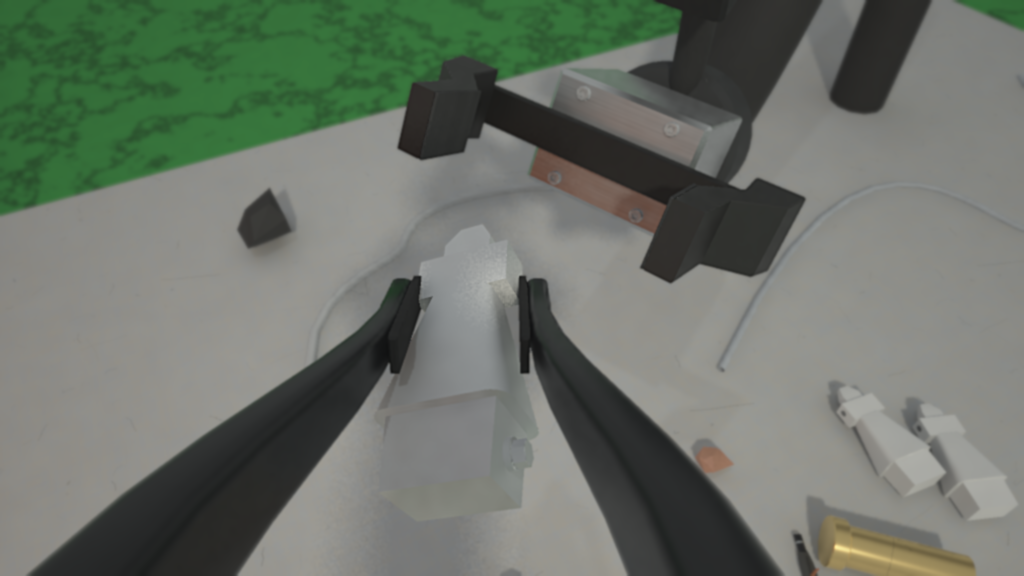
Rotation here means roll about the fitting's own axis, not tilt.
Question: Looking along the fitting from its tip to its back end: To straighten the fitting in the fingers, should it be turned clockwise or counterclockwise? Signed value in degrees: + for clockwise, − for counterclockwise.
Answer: -22.0
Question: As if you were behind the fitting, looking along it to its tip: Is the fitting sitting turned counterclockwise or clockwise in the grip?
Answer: Counterclockwise
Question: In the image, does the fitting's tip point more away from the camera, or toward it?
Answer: Away
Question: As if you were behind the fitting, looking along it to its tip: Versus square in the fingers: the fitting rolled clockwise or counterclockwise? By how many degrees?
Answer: Counterclockwise, 22.0°
